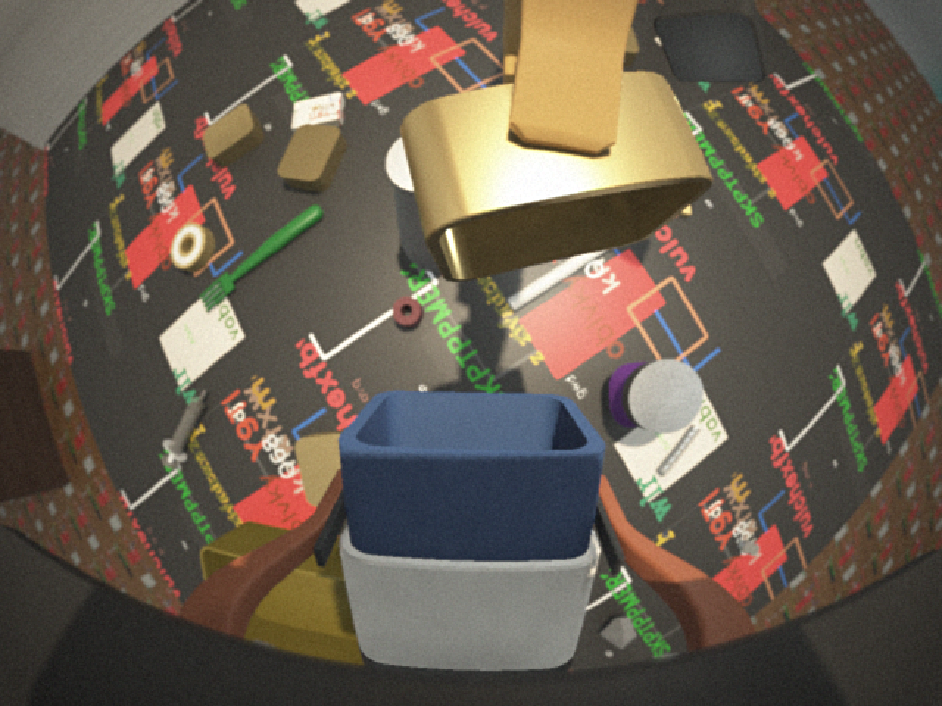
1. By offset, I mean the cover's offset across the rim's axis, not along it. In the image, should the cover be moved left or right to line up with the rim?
Left
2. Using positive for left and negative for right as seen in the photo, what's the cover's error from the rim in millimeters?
-19 mm
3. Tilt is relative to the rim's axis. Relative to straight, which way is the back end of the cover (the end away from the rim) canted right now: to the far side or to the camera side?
Far side
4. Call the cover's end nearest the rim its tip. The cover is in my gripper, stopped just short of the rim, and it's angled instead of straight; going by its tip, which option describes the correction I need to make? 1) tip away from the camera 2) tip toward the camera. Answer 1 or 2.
1
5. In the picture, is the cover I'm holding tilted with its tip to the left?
No
